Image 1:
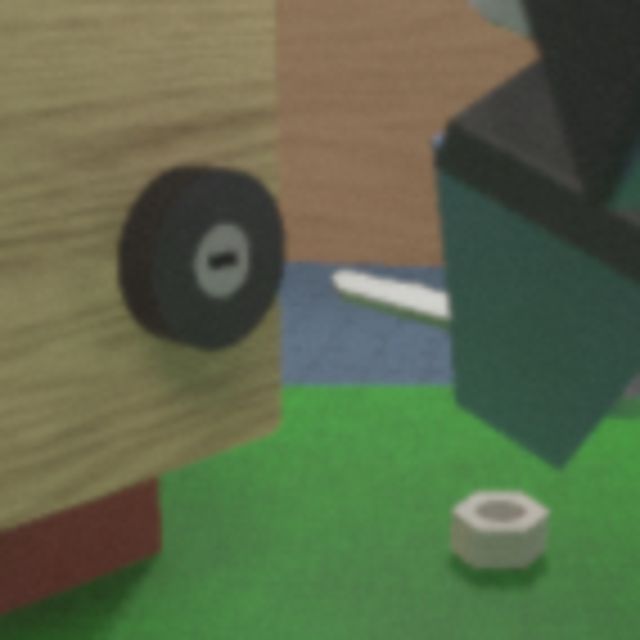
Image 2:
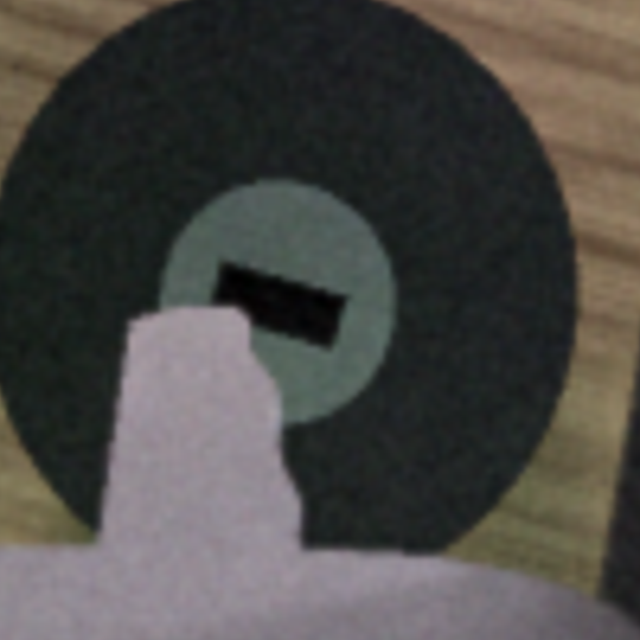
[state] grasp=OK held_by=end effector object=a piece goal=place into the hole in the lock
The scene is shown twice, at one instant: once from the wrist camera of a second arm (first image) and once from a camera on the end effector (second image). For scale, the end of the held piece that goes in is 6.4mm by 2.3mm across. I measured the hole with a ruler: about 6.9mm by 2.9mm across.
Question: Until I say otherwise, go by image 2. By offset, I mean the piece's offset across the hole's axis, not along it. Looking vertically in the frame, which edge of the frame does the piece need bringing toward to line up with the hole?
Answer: The bottom edge
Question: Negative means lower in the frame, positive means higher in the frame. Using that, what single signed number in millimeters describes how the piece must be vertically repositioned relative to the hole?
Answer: -0.9 mm
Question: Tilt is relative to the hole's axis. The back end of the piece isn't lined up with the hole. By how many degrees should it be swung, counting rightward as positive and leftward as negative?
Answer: -5°
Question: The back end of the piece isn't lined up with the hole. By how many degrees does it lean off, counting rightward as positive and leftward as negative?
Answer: +5°
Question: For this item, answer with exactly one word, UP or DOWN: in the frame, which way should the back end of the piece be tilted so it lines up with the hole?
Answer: UP
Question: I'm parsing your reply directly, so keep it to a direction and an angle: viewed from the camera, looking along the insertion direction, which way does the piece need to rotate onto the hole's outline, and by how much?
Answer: clockwise 14°
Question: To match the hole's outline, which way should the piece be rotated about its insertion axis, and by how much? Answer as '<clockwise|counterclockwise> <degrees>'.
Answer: clockwise 14
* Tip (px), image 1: (336, 281)
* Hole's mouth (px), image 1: (223, 260)
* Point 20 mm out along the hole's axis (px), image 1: (310, 277)
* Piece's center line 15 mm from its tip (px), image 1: (420, 303)
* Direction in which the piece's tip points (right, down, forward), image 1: [-0.73, -0.16, 0.66]
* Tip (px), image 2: (210, 334)
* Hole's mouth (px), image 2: (277, 305)
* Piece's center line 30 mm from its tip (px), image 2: (206, 566)
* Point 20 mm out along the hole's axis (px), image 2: (246, 341)
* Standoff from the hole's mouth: 26.6 mm
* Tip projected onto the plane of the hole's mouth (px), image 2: (258, 287)
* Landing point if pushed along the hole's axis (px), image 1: (217, 258)
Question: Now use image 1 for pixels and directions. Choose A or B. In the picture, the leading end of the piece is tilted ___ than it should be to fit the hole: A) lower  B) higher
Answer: B
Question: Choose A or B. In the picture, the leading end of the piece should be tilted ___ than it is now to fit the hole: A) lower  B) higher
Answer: A
